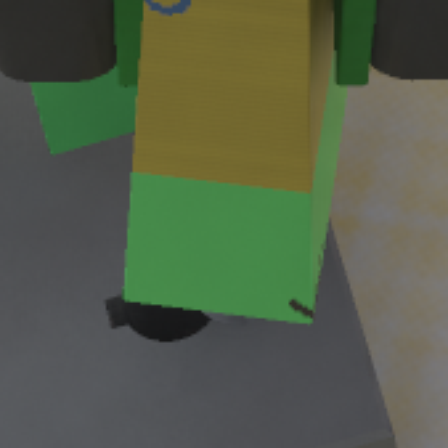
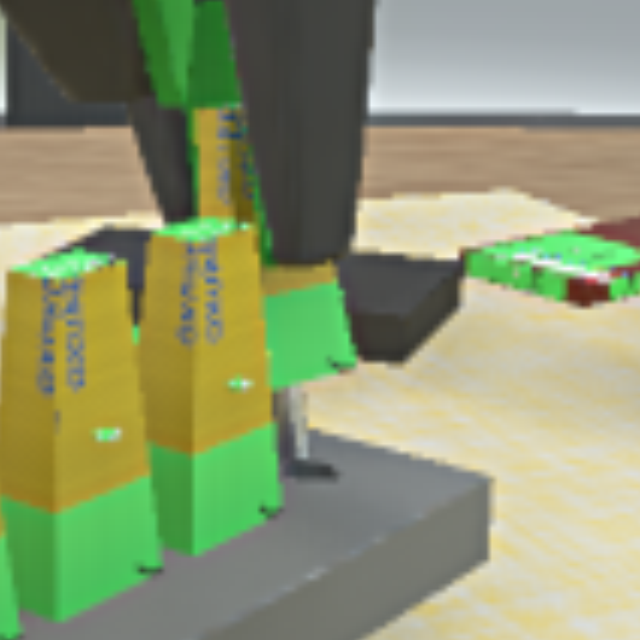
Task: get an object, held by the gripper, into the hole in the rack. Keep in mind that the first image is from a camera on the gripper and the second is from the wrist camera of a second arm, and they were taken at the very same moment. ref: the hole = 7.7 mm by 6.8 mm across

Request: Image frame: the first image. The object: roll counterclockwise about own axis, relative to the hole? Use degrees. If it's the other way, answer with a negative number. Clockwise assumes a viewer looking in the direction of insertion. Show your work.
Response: Across its bottom, its midline runs from [183, 281] to [288, 294]
Matched to the hole, that would run from [184, 297] to [287, 278]
So it's rolled about 21° clockwise
Answer: -21

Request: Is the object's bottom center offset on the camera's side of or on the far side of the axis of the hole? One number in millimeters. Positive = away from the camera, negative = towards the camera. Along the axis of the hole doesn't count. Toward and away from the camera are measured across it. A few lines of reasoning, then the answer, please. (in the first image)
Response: The first image: bottom at [235, 288], hole at [170, 296]
The second image: bottom at [287, 456], hole at [309, 470]
Let g be the gap along the axis, d the offset away from the first image's camera, and s the offset to the right in the first image
s ≈ 4.3 mm
In the first image it looks -0.9 mm out along the axis: 0.52 g + 0.85 d - 0.03 s = -0.9
In the second image it looks 1.8 mm out along the axis: 0.94 g - 0.3 d + 0.19 s = 1.8
Solving: g = 0.6 mm, d = -1.3 mm
Answer: -1.3

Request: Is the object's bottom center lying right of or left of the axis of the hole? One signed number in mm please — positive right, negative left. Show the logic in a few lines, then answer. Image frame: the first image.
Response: Bottom at [235, 288], hole at [170, 296]
Gap along the axis ≈ 0.6 mm
Pushed straight in, it lands at [237, 292]
Its miss has a component of 64.5 px right
Scale that way ≈ 15.18 px/mm
Offset = 64.5 / 15.18 = 4.2 mm
Answer: 4.2
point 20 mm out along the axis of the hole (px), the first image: [109, 126]
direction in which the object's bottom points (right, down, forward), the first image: [0.03, 0.46, 0.88]
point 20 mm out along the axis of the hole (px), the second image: [314, 320]
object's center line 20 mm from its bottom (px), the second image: [269, 305]
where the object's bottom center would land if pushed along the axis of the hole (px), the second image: [287, 460]

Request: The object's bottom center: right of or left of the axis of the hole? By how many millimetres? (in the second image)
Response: left, 2.9 mm

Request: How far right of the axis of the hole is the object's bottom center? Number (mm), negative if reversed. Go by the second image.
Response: -2.9
